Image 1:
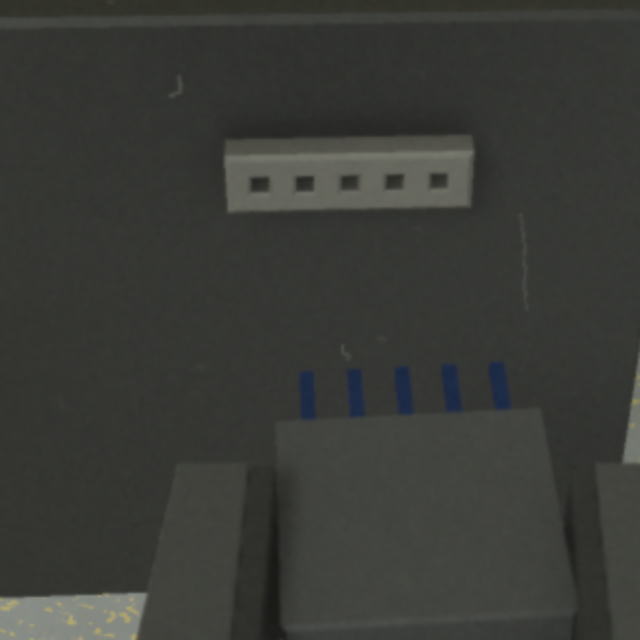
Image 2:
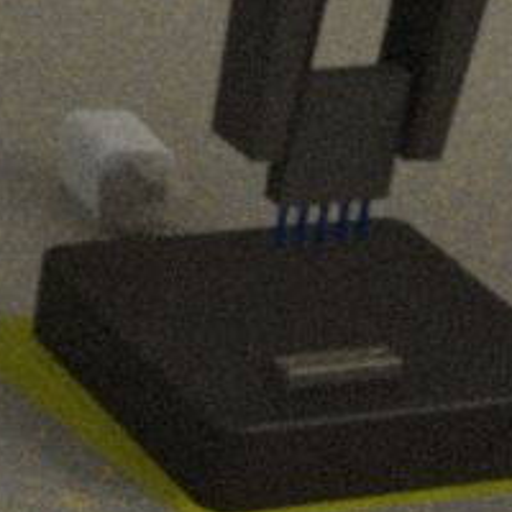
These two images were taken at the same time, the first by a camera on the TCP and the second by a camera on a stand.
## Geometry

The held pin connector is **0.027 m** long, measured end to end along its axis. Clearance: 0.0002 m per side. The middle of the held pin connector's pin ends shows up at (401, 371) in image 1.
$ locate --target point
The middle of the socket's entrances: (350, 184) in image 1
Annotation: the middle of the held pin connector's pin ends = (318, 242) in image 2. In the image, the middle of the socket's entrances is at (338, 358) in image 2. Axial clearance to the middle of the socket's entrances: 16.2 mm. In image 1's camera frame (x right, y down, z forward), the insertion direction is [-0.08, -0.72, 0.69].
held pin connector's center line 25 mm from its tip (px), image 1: (428, 625)
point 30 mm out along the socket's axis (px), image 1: (371, 444)
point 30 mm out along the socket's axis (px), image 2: (370, 168)
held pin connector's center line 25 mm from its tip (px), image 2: (345, 82)
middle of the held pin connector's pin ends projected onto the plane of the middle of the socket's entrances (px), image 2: (301, 343)
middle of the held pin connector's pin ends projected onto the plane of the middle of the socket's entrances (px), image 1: (387, 241)

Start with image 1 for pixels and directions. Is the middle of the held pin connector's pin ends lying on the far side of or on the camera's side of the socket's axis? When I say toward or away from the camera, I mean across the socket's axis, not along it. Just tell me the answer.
far side

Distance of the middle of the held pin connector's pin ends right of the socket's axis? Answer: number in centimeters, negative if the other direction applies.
0.25

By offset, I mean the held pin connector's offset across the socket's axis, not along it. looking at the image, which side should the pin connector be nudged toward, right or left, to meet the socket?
left

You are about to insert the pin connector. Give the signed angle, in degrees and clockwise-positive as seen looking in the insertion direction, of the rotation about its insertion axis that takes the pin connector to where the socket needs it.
+2°
